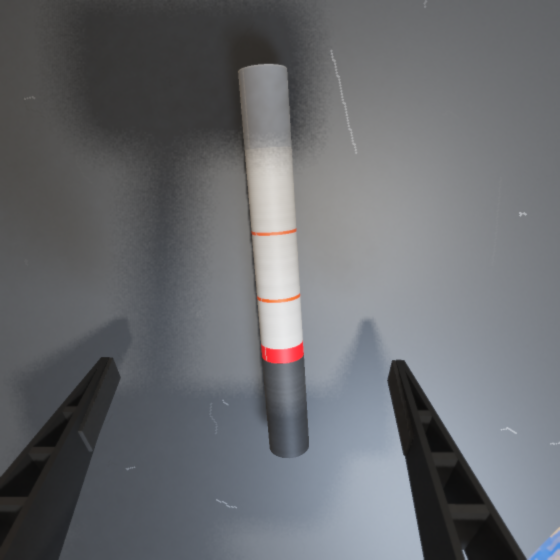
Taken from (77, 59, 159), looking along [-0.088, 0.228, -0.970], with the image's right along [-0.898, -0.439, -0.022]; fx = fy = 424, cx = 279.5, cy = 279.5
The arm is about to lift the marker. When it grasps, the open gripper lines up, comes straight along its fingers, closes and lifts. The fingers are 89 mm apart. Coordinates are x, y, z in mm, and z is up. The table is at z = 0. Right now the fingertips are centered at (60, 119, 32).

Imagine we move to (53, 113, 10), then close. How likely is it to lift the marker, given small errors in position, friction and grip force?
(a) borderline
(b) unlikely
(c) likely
c

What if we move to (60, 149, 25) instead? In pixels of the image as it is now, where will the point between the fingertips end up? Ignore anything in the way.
(219, 427)
